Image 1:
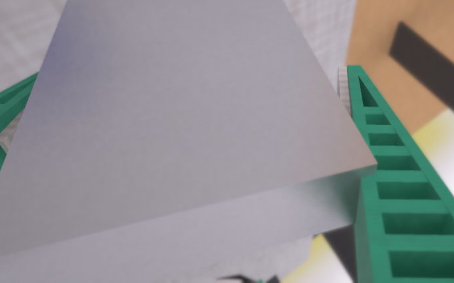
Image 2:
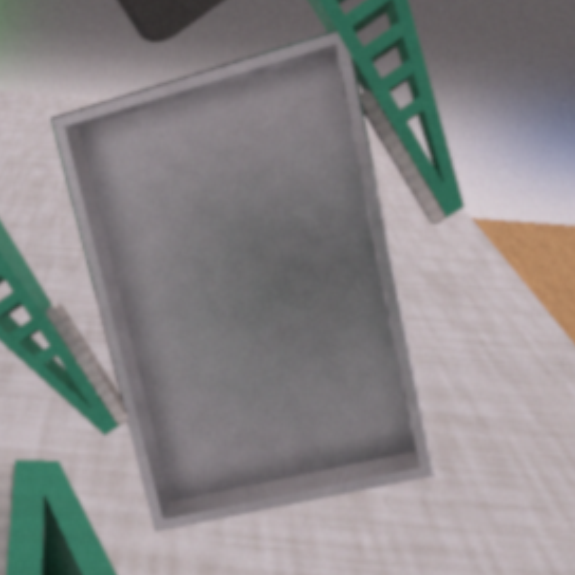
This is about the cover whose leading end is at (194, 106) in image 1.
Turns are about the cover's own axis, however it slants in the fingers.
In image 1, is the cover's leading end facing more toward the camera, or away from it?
Away
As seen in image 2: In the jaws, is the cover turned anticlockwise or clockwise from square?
Clockwise
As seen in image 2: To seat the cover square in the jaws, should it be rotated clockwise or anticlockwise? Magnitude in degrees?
Anticlockwise, 19.2 degrees
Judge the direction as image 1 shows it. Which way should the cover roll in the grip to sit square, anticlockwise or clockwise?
Clockwise
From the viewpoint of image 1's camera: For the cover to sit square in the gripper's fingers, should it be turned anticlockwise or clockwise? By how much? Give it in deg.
Clockwise, 19.2 degrees
